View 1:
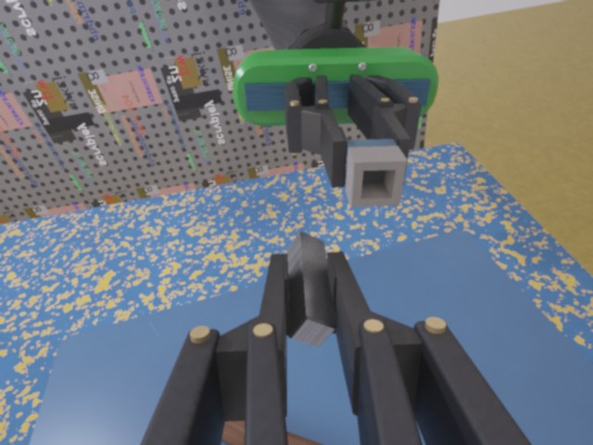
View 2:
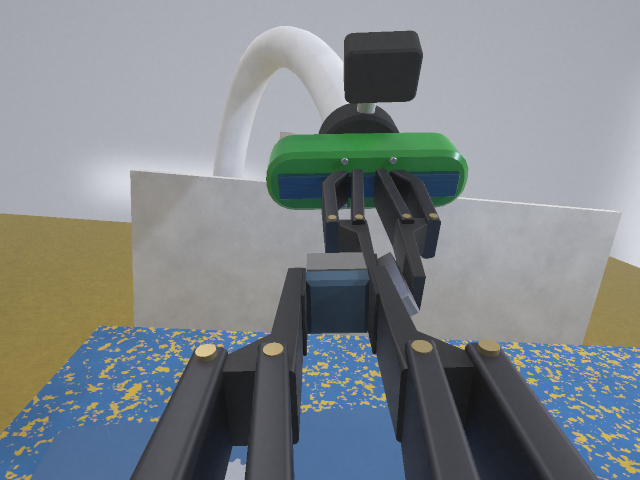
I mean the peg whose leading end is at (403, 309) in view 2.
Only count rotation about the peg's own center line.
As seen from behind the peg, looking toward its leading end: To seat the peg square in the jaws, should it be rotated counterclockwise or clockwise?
Counterclockwise
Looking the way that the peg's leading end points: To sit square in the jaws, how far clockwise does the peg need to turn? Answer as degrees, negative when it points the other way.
-30
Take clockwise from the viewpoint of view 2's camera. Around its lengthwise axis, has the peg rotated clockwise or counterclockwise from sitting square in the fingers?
Counterclockwise
